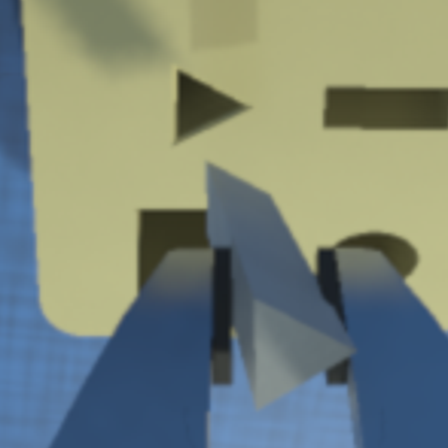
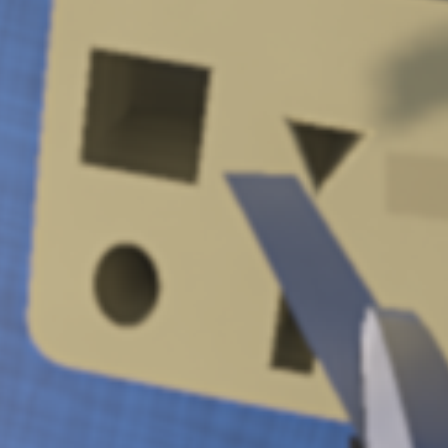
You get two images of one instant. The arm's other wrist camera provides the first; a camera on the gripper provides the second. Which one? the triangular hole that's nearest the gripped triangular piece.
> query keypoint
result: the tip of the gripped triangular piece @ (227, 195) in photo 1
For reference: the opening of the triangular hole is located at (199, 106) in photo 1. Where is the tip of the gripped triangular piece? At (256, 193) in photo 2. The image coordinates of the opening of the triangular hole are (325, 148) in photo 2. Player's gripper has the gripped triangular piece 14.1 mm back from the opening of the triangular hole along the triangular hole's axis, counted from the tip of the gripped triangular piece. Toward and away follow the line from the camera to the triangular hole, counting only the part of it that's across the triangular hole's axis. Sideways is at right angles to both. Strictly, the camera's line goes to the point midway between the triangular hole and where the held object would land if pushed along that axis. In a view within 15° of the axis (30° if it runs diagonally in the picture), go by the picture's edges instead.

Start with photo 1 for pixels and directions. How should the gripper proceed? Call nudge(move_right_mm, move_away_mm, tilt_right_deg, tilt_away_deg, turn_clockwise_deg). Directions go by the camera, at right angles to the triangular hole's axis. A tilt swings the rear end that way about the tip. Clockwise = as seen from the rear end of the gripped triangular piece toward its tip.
nudge(-4.1, -8.9, -3, 22, 2)

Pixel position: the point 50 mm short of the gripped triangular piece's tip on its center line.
(253, 263)

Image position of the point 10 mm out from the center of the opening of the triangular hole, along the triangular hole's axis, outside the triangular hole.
(200, 136)

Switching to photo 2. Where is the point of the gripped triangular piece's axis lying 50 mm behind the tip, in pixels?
(344, 351)

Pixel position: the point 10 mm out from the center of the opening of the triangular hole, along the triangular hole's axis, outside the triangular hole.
(317, 167)

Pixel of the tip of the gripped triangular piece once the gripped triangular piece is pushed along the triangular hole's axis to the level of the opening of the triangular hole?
(270, 165)

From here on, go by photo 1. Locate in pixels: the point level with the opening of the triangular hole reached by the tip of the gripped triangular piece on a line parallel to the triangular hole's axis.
(225, 151)

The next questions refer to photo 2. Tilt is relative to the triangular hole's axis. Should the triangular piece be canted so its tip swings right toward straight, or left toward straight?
Right

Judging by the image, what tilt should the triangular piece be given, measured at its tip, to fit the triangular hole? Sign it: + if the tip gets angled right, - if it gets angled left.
22°

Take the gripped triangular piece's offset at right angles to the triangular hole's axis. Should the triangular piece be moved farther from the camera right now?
No
